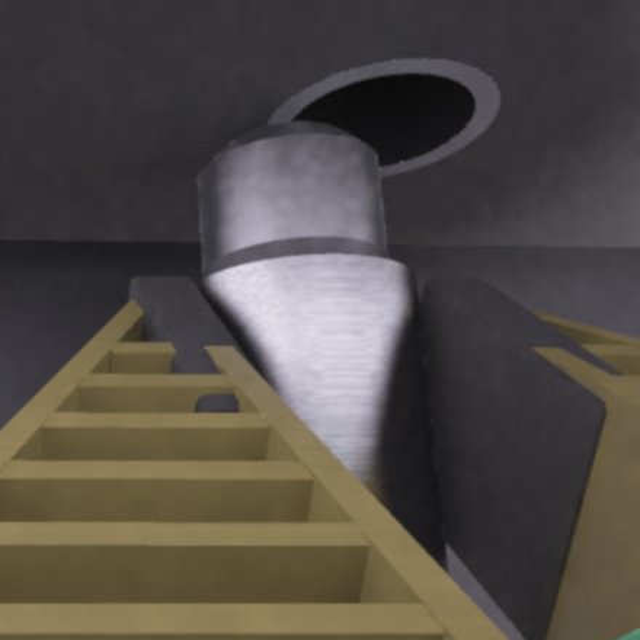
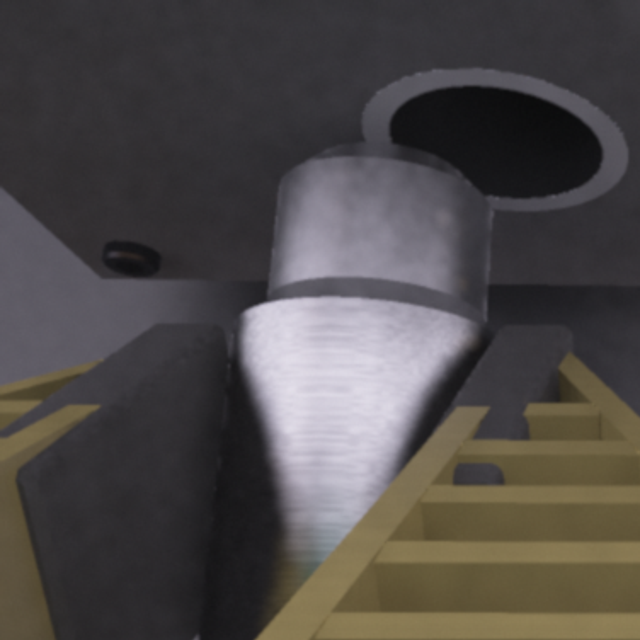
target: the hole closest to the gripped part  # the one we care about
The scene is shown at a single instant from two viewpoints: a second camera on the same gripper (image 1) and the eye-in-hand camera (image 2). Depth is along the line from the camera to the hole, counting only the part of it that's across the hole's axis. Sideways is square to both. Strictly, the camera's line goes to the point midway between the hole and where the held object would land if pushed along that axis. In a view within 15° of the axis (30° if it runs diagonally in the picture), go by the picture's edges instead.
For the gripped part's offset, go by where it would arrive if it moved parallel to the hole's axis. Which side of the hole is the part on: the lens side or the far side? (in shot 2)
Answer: the far side
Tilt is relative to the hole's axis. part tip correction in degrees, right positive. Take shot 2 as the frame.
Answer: 2
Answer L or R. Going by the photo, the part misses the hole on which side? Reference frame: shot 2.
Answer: L
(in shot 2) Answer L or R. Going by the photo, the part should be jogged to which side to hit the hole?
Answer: R
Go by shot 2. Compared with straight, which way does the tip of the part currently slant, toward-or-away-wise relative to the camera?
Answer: Toward the camera
